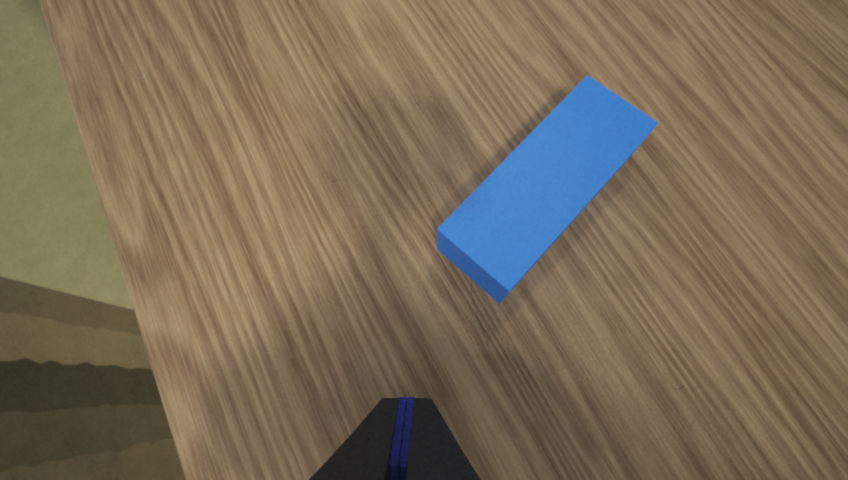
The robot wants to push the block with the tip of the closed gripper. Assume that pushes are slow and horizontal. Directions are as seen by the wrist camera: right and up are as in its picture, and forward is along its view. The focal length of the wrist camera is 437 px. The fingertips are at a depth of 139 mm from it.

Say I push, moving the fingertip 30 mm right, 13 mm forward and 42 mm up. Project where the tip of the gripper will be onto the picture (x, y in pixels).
(495, 274)

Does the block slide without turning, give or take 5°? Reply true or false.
true
